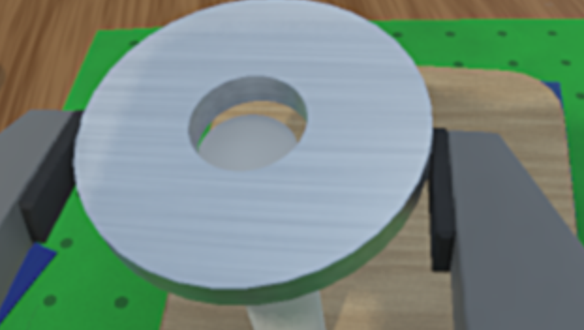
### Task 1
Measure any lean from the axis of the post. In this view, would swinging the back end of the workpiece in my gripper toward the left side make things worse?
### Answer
Yes

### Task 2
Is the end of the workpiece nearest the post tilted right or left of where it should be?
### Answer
right

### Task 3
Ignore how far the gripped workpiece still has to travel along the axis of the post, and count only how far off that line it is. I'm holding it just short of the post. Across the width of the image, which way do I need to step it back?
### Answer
To the left.
